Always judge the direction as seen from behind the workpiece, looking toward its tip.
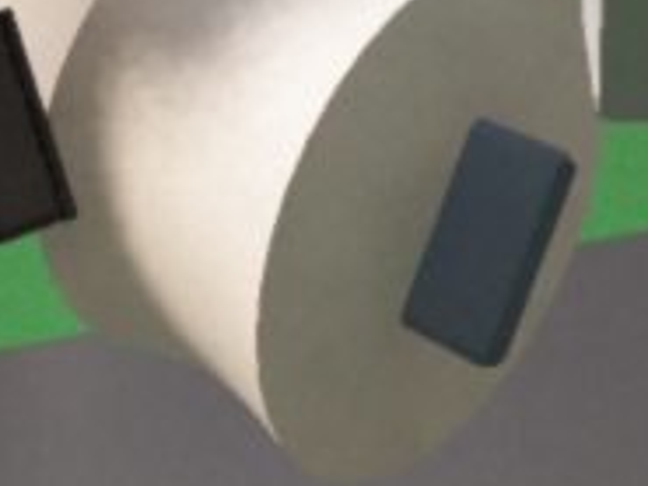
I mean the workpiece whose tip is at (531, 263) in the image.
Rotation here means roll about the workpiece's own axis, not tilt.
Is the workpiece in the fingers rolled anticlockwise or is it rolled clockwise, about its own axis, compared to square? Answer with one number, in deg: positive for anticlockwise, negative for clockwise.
27.2
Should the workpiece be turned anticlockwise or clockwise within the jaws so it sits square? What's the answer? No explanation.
clockwise
